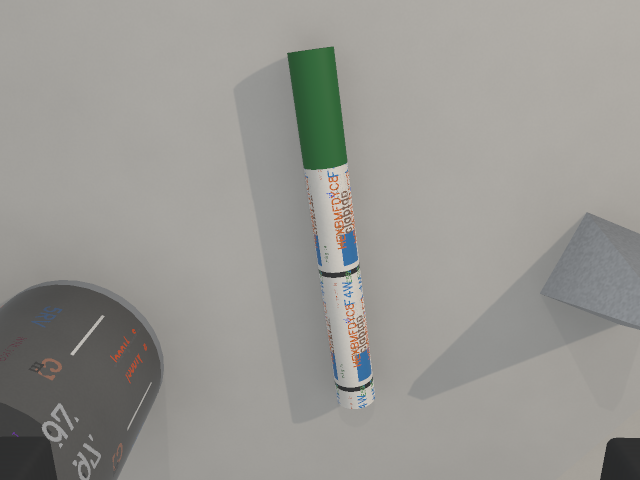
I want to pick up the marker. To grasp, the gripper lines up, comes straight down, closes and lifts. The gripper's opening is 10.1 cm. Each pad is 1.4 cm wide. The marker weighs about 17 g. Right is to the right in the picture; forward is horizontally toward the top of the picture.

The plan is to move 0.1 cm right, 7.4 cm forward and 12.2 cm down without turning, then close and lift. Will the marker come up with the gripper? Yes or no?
Yes

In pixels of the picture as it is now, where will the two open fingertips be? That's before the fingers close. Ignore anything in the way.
(185, 49) and (479, 47)

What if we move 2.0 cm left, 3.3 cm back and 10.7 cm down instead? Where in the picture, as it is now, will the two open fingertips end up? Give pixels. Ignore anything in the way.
(142, 344) and (408, 344)

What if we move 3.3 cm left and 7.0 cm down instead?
(50, 308) and (384, 308)

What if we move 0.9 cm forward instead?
(50, 432) and (607, 433)

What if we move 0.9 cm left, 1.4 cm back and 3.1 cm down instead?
(86, 430) and (498, 430)
